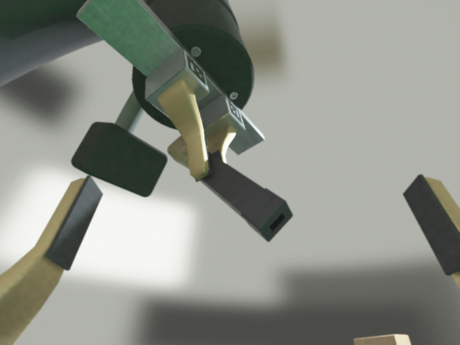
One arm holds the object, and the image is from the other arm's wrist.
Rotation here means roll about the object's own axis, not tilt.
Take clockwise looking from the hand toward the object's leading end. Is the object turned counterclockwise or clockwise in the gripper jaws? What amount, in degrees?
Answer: Counterclockwise, 14°
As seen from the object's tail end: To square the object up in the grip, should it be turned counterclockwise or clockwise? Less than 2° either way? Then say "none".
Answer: Clockwise
